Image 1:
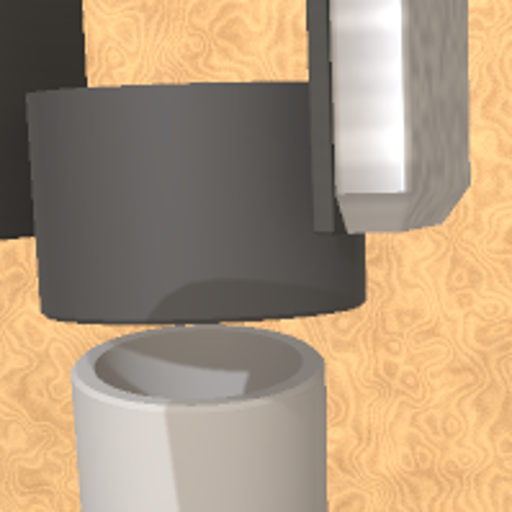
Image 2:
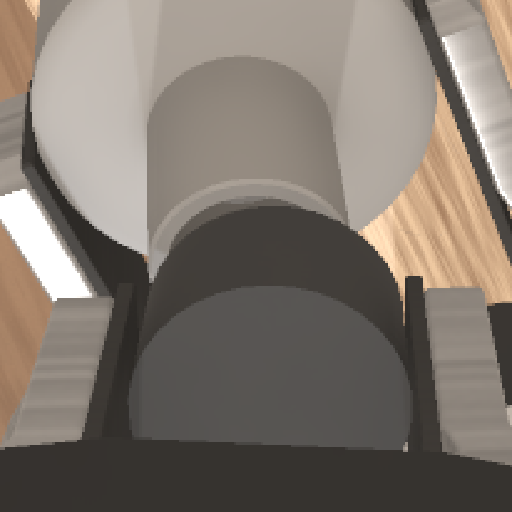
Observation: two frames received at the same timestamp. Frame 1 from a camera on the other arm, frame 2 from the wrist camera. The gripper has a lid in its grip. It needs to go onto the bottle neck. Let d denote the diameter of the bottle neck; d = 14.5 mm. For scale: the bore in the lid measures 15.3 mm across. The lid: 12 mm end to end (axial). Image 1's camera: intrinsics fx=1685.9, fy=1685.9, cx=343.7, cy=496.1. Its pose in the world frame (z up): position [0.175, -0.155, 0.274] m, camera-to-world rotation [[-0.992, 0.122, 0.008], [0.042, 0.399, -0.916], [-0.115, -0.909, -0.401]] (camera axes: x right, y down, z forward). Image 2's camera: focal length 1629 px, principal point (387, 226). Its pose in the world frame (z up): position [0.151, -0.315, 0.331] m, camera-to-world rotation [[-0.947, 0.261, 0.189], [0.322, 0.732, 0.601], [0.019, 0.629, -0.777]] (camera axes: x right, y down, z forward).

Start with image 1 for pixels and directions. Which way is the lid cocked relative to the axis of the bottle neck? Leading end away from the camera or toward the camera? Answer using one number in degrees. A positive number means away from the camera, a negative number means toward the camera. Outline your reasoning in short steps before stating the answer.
If it were straight, the lid would be seen about 72° from end-on
It's seen about 85° from end-on
Its rear end leans 85 - 72 = 13° away from the camera, so its leading end points toward the camera
Answer: -13
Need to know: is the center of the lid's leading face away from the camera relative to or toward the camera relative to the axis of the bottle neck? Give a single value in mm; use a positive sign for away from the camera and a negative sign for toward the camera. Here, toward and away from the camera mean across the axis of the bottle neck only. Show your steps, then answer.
Image 1: leading end at (204, 309), bottle neck at (198, 362)
Image 2: leading end at (275, 320), bottle neck at (251, 264)
Let g be the gap along the axis, d the offset away from image 1's camera, and s the offset to the right in image 1
s ≈ 0.5 mm
In image 1 it looks 2.9 mm out along the axis: 0.94 g + 0.33 d = 2.9
In image 2 it looks 4.0 mm out along the axis: 0.62 g - 0.73 d - 0.27 s = 4.0
Solving: g = 3.9 mm, d = -2.3 mm
Answer: -2.3
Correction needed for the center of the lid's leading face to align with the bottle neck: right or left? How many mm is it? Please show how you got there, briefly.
Leading end at (204, 309), bottle neck at (198, 362)
Gap along the axis ≈ 3.9 mm
Pushed straight on, it lands at (207, 375)
Its miss has a component of 8.4 px right
Scale that way ≈ 17.74 px/mm
Offset = 8.4 / 17.74 = 0.5 mm
Answer: left, 0.5 mm
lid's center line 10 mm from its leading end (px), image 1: (196, 123)
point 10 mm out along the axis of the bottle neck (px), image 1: (191, 189)
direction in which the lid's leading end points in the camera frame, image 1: [0.03, 0.98, 0.20]
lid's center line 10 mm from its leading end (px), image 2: (271, 396)
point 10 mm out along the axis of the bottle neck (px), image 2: (260, 359)
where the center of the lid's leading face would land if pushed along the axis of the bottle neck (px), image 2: (271, 285)
